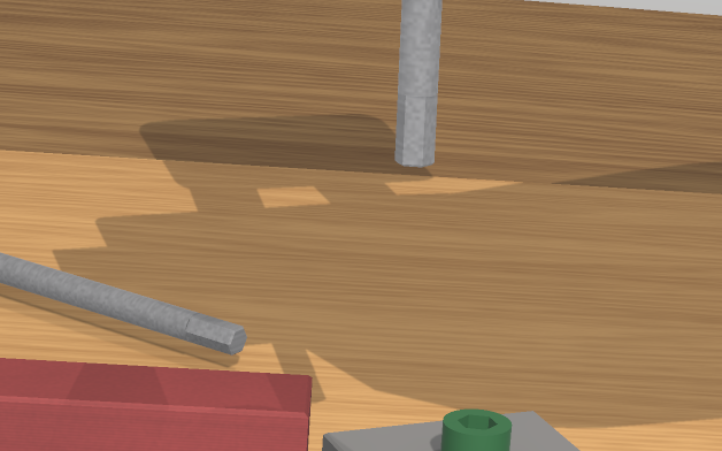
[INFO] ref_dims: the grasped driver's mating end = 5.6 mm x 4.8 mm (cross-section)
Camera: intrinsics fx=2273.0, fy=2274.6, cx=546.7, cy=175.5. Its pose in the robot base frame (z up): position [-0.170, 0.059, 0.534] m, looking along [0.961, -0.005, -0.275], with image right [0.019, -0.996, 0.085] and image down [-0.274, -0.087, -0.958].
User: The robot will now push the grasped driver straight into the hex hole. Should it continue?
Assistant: No. Tilt the grasped driver's back end 4.5° to the near side, pivoting on its bottom. Shift the grasped driver 12 mm right and 3 mm to the far side. Then slide it straight in.
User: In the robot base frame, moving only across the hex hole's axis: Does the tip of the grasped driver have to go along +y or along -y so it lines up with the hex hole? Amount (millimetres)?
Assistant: -y, 12 mm
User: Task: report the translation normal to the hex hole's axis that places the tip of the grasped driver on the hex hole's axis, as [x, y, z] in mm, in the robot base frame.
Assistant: [3.8, -11.7, 0.0]
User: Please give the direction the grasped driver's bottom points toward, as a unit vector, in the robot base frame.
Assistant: [-0.08, -0.03, -1.00]
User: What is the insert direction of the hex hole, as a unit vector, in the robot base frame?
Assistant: [0.00, 0.00, -1.00]
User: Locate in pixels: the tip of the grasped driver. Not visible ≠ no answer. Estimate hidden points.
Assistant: (414, 163)
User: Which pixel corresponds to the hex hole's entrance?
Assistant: (477, 422)
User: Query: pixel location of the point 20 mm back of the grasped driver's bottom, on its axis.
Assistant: (421, 22)
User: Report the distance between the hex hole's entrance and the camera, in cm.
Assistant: 33.5 cm
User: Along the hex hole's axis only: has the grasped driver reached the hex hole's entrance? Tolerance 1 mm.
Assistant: No
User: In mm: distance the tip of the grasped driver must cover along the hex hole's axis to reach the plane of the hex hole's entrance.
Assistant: 39 mm
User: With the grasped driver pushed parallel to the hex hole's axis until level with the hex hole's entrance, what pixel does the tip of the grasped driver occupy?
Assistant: (395, 425)
